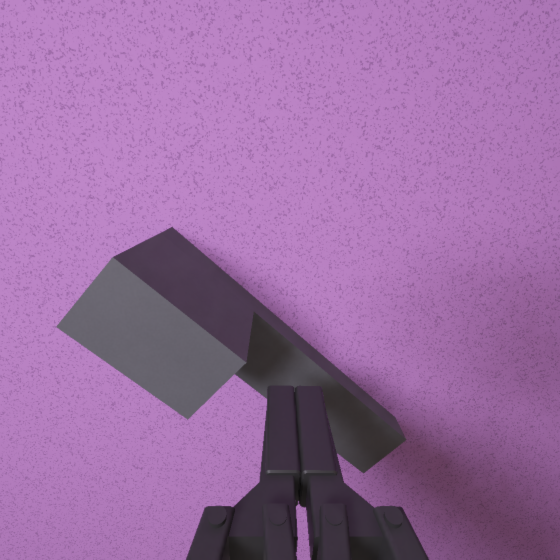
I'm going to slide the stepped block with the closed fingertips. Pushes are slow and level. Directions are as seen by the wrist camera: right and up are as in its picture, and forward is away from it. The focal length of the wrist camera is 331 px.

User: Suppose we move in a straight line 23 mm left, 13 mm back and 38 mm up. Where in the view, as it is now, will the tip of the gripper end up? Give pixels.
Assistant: [231, 307]

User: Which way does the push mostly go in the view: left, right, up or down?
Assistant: up

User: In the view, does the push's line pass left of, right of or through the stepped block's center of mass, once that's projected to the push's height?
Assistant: Right of it

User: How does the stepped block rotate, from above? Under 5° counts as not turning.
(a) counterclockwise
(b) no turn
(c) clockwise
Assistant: a
